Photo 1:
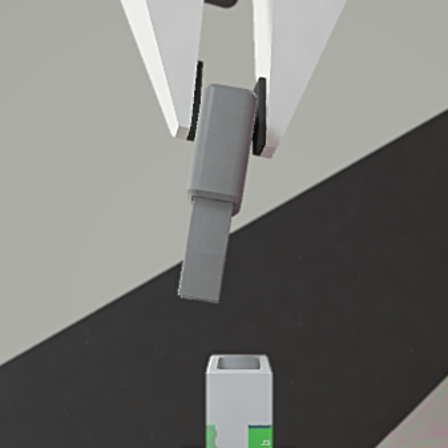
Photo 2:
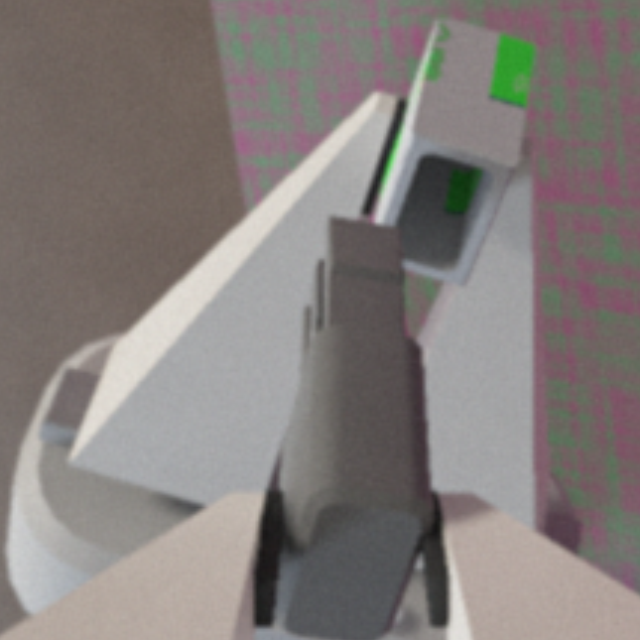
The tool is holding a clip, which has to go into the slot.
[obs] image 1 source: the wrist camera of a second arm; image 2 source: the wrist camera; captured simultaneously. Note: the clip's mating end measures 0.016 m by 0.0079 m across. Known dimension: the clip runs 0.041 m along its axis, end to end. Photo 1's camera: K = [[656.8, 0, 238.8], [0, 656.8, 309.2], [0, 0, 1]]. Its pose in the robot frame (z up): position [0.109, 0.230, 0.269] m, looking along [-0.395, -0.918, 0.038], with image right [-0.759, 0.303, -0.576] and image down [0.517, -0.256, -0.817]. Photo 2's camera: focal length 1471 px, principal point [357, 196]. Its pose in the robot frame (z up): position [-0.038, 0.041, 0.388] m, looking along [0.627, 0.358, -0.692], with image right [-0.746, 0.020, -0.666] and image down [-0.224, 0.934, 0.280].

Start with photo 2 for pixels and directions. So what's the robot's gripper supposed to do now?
Swing the clip's tail end 9° left and 5° away from the camera, pivoting on its tip. Move the clip 8.1 mm right and 0.5 mm away from the camera. Then slide it straight in.
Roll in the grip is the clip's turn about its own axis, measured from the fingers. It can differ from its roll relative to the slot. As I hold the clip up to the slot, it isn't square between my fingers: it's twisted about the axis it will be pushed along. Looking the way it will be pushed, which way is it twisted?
Clockwise
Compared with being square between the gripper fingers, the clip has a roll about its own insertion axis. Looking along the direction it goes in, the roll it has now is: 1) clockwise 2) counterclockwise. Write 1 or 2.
1
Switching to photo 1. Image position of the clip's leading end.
[199, 299]
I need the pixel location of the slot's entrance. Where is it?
[239, 362]
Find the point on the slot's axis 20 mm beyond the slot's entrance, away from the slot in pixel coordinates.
[239, 265]
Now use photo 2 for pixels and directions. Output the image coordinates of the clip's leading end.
[350, 272]
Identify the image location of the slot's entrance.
[438, 214]
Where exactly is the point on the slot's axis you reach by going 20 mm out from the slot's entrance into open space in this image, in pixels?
[413, 338]
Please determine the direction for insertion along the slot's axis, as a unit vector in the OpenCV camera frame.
[0.17, -0.64, 0.75]
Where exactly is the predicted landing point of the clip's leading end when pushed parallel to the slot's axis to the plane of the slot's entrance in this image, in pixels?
[370, 195]
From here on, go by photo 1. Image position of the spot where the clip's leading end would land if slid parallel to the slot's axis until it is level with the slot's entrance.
[199, 362]
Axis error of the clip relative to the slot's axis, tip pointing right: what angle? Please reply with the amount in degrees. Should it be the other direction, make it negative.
-9
